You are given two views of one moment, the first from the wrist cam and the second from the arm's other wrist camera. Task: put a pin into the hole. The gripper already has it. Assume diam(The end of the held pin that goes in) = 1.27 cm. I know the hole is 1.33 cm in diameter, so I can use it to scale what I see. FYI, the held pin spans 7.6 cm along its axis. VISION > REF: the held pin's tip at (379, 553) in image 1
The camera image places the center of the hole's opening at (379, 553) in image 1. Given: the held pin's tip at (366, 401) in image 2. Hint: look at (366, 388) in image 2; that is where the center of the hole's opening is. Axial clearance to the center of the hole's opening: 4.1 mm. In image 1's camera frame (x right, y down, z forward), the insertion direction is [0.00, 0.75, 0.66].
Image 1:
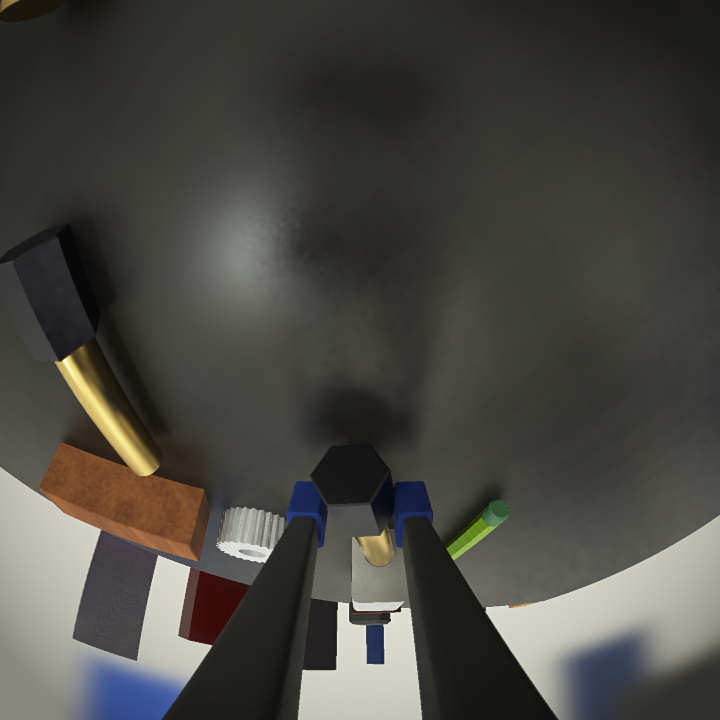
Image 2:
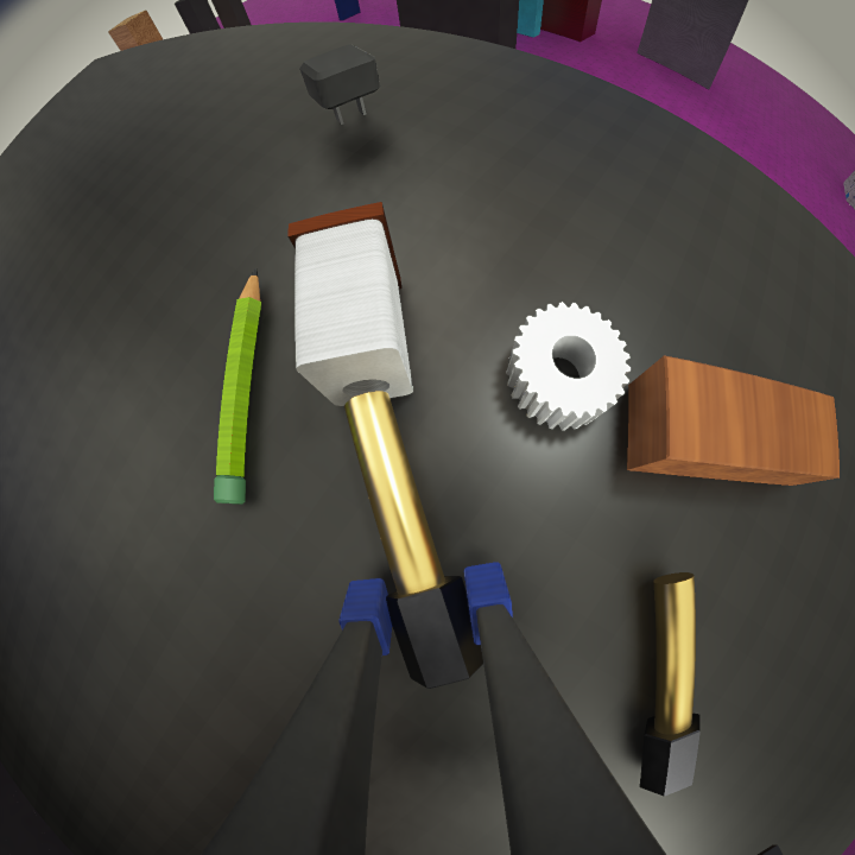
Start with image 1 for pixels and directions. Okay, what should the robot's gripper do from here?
Tilt the pin's tail end 9 deg right, pivoting on its tip. Shift the pin 1.0 mm away from the camera. Then guide it straight in.
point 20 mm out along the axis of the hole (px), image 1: (381, 540)
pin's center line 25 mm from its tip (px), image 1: (372, 536)
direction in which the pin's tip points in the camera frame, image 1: [0.15, 0.75, 0.65]
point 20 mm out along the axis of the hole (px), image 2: (374, 459)
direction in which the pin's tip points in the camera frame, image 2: [-0.29, -0.93, 0.22]
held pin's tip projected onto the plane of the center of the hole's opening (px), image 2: (365, 387)
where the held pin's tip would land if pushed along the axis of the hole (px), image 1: (379, 555)
